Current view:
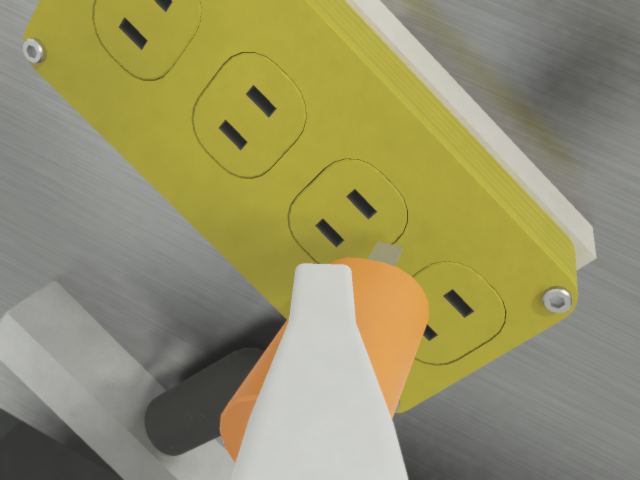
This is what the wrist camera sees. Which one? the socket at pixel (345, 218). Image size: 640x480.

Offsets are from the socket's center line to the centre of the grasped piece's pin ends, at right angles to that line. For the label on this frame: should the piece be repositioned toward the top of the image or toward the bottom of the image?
Top
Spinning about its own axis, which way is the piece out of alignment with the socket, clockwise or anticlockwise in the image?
It's out anticlockwise.
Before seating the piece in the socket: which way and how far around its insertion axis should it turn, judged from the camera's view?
clockwise 40°
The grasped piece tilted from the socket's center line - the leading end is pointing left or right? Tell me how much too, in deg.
right, 1°
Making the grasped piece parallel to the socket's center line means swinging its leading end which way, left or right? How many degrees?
left, 1°
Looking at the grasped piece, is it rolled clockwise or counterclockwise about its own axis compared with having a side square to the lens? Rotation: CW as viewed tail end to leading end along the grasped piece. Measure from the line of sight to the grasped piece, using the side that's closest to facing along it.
counterclockwise
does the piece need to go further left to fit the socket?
yes
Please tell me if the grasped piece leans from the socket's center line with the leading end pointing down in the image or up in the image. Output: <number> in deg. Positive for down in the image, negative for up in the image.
-3
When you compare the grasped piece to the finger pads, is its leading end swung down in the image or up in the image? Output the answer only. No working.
up
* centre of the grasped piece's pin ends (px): (388, 268)
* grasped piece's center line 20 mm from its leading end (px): (364, 313)
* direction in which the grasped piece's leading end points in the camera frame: [0.36, -0.46, 0.81]
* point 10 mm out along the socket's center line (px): (333, 234)
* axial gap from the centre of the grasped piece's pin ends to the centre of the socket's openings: 7 mm
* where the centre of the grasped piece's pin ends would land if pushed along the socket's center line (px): (394, 256)
